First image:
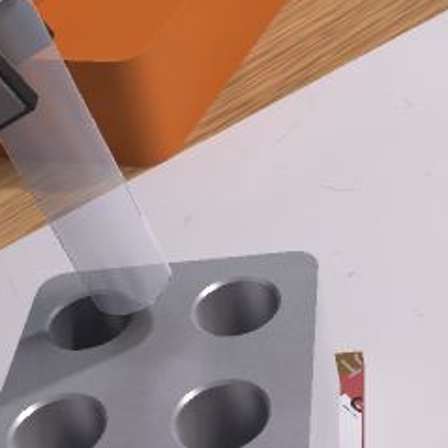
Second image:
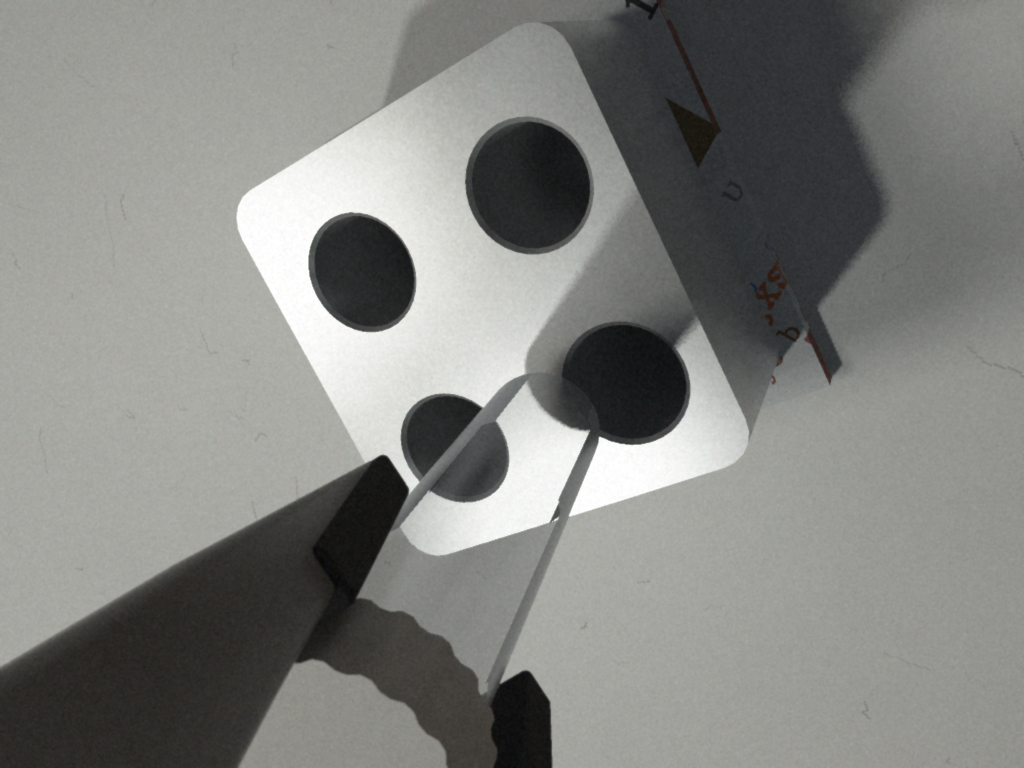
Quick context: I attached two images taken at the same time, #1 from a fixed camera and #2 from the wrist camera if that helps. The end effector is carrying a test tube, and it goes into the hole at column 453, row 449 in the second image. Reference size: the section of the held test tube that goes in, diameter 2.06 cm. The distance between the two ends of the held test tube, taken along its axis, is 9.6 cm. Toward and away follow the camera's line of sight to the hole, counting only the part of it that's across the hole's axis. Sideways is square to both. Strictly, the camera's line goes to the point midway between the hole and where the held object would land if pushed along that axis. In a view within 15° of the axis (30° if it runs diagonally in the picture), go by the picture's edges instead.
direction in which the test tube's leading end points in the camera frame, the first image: [0.29, 0.77, 0.57]
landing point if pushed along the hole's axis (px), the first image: (142, 314)
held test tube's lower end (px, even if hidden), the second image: (542, 427)
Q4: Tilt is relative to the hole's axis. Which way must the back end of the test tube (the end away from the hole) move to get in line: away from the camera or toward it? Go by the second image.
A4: Away from the camera
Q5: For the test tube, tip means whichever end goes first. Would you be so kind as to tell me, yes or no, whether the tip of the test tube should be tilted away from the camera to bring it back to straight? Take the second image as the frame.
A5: No
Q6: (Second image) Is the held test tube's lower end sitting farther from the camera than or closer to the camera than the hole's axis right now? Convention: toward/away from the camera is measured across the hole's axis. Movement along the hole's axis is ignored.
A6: closer
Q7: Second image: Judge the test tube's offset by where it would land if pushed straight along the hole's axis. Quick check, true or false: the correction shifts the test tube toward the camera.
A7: False
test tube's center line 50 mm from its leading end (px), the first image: (48, 131)
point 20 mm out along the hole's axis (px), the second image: (407, 494)
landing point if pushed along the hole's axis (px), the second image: (558, 409)
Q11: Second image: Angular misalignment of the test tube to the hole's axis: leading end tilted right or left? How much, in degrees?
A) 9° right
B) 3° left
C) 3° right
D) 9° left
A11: B
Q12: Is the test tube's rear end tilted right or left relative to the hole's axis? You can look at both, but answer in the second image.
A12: right
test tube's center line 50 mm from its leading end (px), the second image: (467, 549)
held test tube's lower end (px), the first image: (134, 289)
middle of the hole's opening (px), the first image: (235, 305)
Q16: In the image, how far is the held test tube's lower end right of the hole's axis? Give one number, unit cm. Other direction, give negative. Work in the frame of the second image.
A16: 0.93
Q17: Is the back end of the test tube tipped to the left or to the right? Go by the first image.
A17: left
